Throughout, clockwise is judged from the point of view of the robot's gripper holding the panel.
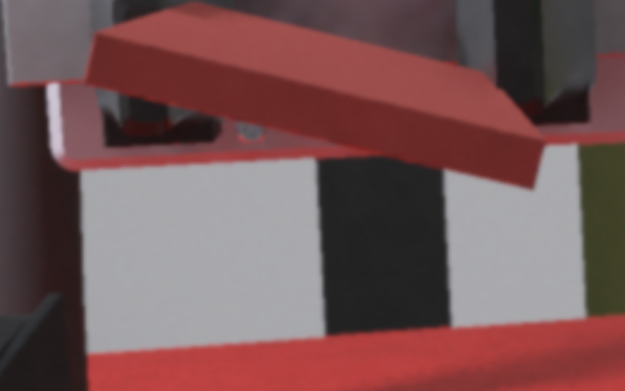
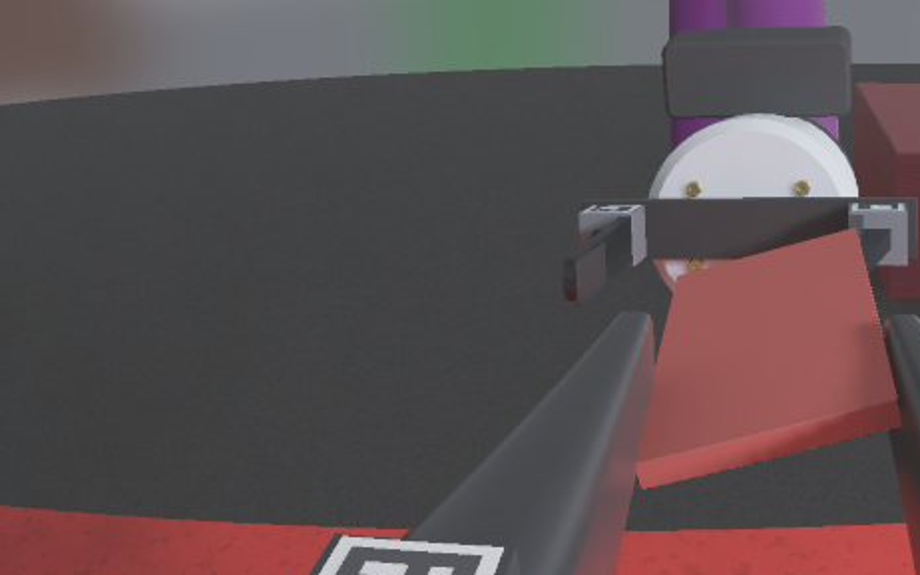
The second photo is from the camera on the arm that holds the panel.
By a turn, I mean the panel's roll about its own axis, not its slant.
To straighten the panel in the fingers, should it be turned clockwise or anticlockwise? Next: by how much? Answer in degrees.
clockwise, 16.5 degrees
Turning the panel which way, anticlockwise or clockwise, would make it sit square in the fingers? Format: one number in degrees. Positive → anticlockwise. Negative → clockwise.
-16.5
